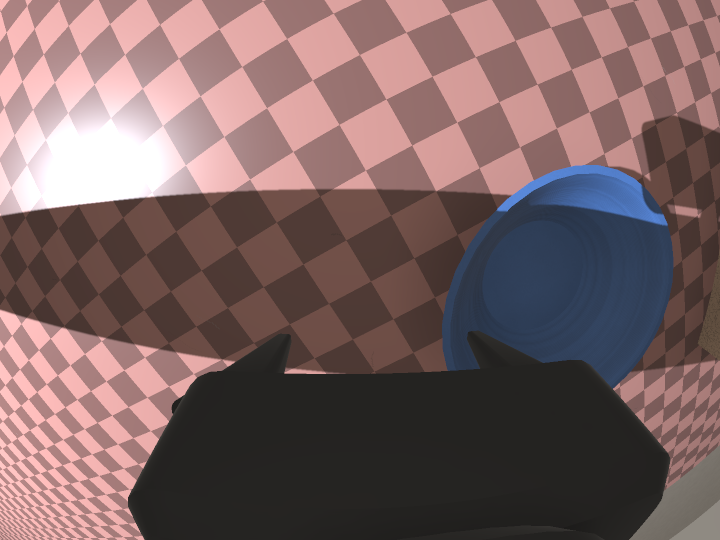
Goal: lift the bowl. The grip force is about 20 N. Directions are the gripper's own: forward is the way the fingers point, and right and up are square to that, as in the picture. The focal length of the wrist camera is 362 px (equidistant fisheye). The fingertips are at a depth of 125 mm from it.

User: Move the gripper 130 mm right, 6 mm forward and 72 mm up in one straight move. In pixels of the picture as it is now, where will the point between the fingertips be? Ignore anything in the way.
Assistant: (677, 162)

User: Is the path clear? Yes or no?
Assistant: Yes

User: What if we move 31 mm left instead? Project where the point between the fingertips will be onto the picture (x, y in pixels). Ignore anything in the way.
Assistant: (292, 339)

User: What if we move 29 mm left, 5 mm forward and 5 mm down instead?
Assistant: (300, 342)

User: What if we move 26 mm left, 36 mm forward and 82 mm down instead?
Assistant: (324, 432)

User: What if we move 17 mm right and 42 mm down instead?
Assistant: (417, 423)

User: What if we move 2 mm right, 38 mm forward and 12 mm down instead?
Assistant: (377, 319)

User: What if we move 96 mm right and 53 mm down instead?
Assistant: (571, 421)

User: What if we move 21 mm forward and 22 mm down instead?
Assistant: (375, 358)
